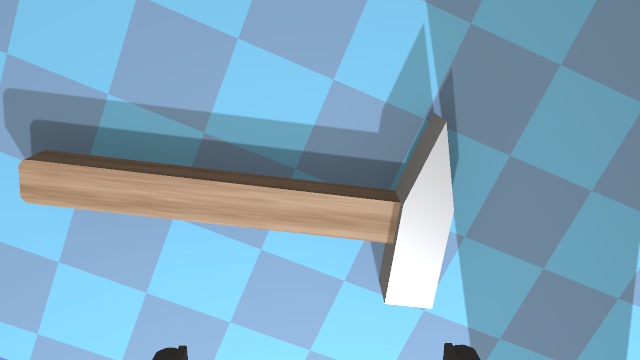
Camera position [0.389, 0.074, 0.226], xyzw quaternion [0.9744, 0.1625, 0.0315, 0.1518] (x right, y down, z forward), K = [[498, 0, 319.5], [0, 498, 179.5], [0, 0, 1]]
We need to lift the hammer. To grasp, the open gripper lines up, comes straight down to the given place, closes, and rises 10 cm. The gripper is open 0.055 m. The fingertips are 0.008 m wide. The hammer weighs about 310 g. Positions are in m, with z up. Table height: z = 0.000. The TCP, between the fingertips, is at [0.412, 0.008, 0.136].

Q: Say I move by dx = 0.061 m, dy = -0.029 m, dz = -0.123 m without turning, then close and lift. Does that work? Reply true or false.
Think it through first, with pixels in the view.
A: Open fingertips: [357, 275] and [471, 274]
Their height above the table: 0.013 m
Way in: clear.
The fingers overlap it by 0.010 m from their tips.
Width at the pads: 0.023 m
Once gripped, the pads press on it about 5° from head-on.
Weight: about 310 g
Center of mass: [395, 224], 0.027 m horizontally from the middle of where it's gripped
The pads can hold that.
Answer: true
